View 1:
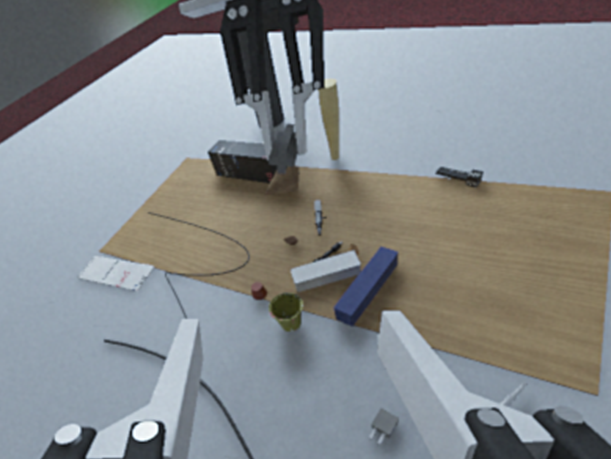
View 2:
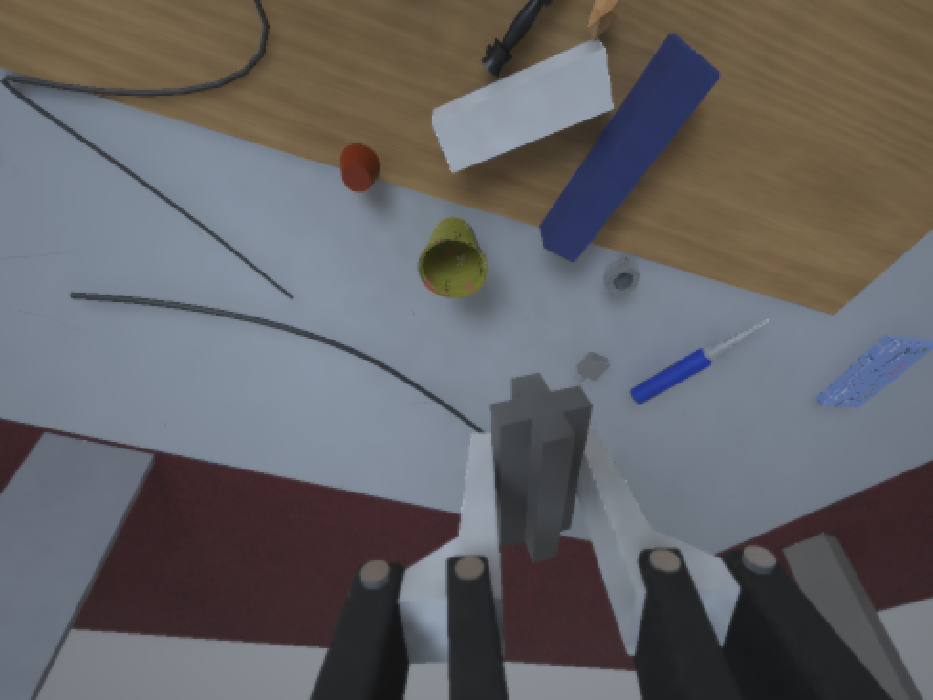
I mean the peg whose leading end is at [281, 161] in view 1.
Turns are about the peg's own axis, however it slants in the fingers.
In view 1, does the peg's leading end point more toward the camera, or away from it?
toward
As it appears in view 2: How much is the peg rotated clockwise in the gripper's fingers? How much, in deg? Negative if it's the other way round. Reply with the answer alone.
-14
